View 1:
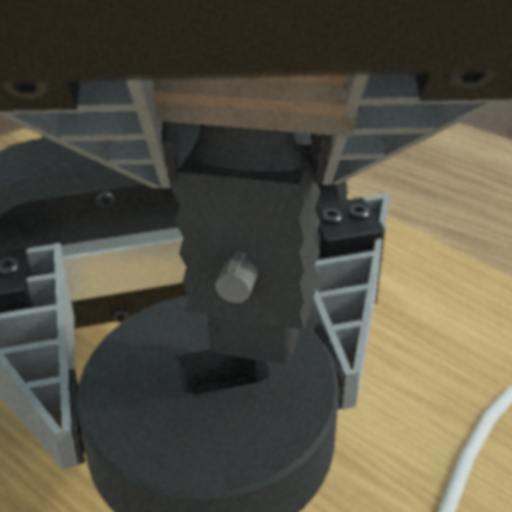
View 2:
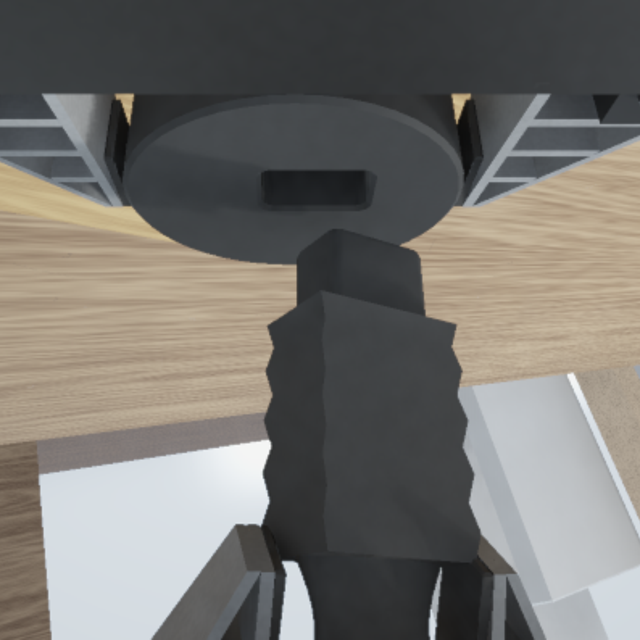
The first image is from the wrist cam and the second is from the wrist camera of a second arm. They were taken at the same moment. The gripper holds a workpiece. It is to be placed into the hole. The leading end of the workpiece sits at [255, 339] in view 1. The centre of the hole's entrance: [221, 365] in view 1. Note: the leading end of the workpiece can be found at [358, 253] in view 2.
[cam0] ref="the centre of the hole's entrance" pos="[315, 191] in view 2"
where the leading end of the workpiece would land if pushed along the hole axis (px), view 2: [355, 201]
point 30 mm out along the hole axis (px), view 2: [320, 371]

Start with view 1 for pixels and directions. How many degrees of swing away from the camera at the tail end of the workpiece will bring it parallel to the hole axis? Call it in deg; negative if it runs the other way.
-1
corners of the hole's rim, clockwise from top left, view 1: [177, 352], [253, 338], [268, 378], [187, 394]

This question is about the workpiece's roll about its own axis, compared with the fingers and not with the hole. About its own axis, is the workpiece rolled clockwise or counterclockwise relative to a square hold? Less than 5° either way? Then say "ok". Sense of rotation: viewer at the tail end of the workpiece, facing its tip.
clockwise

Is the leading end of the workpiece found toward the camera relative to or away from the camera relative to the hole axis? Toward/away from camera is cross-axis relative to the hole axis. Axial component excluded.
toward

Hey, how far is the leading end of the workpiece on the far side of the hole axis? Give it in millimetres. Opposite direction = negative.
-2.0
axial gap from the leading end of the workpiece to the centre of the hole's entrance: 9.6 mm
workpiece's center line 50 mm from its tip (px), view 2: [372, 610]
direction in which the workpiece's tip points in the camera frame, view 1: [0.05, 0.88, 0.47]

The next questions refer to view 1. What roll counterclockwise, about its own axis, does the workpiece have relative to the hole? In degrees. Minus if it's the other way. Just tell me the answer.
-29
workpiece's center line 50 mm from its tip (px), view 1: [246, 131]
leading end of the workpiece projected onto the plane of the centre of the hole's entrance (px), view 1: [255, 371]

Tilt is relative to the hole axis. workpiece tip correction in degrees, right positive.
-2

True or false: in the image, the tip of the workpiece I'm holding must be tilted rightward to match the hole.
False

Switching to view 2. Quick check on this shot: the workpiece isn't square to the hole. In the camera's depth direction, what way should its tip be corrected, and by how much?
Toward the camera, 2°

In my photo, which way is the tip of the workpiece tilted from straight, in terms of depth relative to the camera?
Away from the camera
